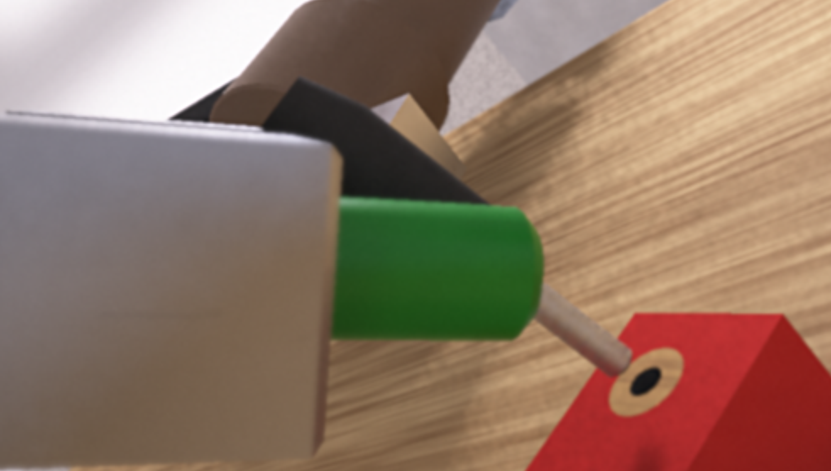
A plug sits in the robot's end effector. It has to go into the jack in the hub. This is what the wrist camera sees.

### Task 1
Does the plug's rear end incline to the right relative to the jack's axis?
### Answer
no

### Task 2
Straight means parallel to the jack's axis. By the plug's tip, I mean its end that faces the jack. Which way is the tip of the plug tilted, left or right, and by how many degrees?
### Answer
Right, 10 degrees

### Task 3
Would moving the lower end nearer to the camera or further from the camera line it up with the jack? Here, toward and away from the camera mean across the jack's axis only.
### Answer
further

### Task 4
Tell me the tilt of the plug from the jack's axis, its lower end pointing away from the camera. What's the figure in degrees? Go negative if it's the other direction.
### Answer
-5

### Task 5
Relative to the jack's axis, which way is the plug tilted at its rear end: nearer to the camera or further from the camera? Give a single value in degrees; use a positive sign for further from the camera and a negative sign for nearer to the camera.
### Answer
5
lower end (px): x=623, y=365
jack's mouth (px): x=645, y=381
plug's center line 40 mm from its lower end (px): x=343, y=150
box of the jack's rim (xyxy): [629, 366, 662, 396]
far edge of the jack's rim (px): x=638, y=373
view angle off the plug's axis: 64°
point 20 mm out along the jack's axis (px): x=542, y=264
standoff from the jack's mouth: 0.0048 m
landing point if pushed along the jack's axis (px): x=647, y=393
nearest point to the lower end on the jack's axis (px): x=621, y=354
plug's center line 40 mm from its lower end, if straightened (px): x=390, y=104
